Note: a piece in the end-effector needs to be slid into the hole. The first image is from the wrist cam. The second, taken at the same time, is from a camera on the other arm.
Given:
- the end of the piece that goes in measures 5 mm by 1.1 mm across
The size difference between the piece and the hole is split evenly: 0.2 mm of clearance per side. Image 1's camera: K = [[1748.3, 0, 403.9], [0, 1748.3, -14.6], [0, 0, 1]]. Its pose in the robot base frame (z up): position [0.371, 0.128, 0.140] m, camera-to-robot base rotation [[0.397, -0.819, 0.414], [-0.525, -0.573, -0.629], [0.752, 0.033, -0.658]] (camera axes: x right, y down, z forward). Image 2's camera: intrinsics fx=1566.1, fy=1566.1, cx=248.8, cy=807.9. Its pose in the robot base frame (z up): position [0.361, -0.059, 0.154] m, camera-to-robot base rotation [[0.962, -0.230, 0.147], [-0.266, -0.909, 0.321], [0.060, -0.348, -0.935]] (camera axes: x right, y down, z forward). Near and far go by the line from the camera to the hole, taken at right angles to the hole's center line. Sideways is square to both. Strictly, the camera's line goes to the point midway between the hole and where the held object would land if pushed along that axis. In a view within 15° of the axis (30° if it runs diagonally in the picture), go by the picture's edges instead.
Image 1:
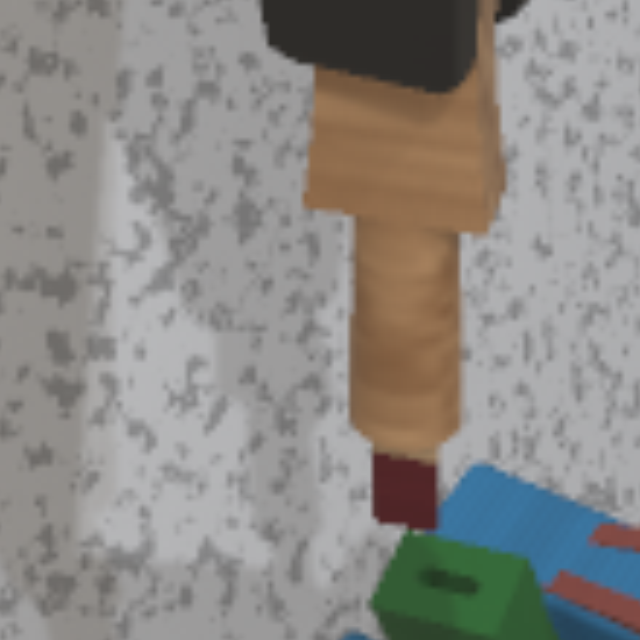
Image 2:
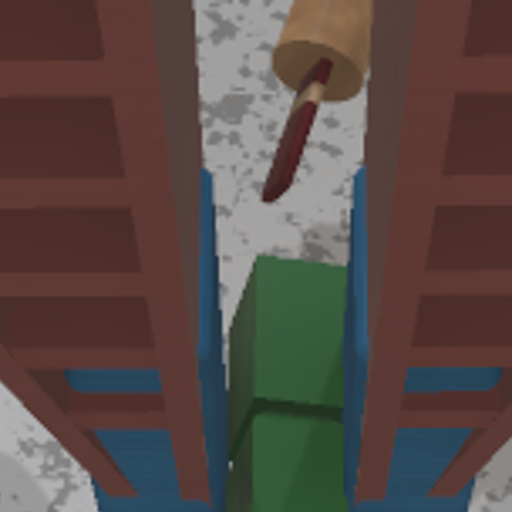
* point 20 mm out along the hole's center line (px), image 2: (290, 72)
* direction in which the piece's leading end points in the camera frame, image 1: [0.00, 0.89, 0.46]
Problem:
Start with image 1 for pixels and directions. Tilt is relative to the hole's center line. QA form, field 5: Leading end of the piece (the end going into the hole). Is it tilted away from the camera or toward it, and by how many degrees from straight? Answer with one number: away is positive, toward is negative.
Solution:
-3°
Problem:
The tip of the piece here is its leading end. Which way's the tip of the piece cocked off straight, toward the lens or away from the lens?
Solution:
Toward
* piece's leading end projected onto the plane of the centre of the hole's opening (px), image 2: (273, 298)
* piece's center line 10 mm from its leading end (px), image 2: (315, 77)
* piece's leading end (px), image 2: (274, 193)
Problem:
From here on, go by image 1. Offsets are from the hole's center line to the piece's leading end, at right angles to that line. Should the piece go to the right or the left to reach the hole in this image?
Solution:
The right
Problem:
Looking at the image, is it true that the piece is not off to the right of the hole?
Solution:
Yes
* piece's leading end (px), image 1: (405, 522)
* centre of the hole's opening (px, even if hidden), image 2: (286, 299)
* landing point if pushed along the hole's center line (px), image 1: (440, 592)
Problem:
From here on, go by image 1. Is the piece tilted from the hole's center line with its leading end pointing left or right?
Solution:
left
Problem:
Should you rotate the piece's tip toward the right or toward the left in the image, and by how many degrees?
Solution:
Toward the right, 19°
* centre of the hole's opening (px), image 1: (448, 581)
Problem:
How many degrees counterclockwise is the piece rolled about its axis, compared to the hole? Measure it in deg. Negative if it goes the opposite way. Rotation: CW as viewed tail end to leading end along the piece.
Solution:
11
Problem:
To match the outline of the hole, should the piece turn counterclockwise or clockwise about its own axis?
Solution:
clockwise
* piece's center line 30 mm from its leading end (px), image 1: (406, 185)
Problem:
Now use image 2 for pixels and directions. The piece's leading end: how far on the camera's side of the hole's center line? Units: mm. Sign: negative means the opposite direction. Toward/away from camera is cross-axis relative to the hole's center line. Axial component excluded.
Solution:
0.0
